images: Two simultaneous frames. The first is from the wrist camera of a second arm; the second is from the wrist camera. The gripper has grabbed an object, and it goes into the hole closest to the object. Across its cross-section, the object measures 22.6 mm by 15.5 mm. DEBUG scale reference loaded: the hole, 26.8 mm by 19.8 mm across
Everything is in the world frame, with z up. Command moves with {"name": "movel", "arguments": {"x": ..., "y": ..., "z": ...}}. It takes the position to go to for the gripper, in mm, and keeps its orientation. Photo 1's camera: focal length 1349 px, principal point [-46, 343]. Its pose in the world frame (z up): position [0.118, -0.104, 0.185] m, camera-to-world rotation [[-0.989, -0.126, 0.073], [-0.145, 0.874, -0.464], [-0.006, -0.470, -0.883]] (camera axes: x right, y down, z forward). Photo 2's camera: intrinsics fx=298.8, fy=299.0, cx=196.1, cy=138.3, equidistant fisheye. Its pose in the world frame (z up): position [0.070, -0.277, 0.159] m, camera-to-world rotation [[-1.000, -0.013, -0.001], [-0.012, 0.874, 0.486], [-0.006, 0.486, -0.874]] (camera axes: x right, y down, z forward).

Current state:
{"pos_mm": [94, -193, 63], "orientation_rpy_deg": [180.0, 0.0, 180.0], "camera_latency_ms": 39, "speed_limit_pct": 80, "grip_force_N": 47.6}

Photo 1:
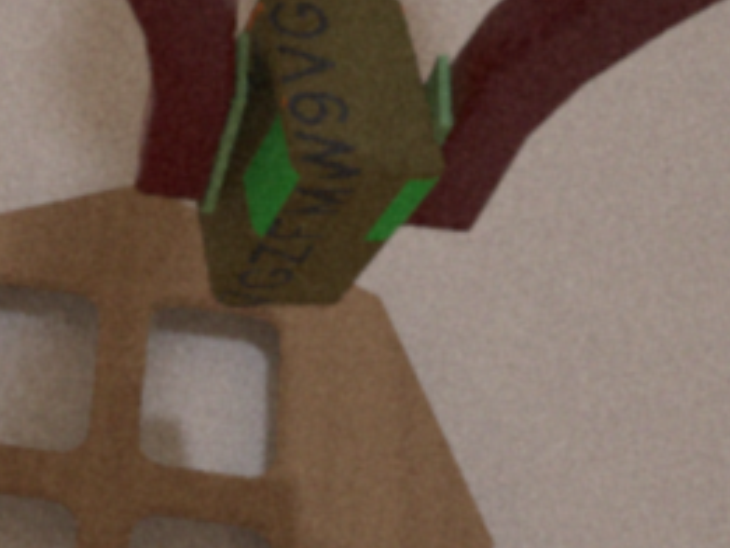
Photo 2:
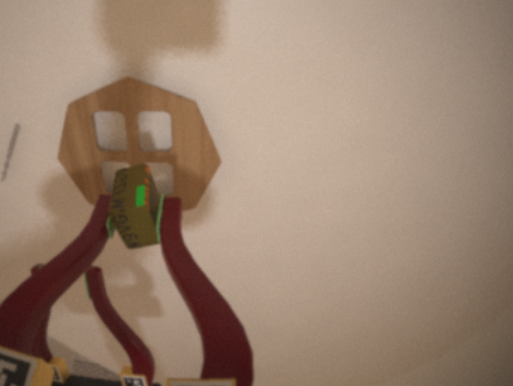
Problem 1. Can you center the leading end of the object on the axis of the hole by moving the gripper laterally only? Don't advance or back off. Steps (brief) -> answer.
Now at [94, -193, 63]
Move by [-2, -2, 0]
x: 94 - 2 = 92
y: -193 - 2 = -195
z: 63 + 0 = 63
So: {"name": "movel", "arguments": {"x": 92, "y": -195, "z": 63}}
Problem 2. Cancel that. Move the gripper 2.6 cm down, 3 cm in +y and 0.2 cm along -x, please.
{"name": "movel", "arguments": {"x": 92, "y": -163, "z": 37}}
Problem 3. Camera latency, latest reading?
39 ms
